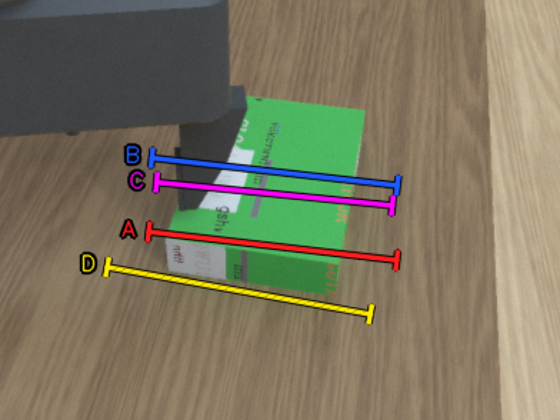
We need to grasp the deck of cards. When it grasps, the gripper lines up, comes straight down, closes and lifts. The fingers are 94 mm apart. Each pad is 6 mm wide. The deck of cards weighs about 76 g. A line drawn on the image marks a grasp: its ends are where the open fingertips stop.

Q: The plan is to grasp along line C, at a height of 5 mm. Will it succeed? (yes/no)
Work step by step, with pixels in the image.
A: Open fingertips: (156, 182) and (392, 205)
Way in: clear.
The fingers overlap it by 12 mm from their tips.
Width at the pads: 62 mm
Once gripped, the pads press on it head-on.
Weight: about 76 g
Center of mass: (272, 186), 1 mm horizontally from the middle of where it's gripped
The pads can hold that.
Answer: yes
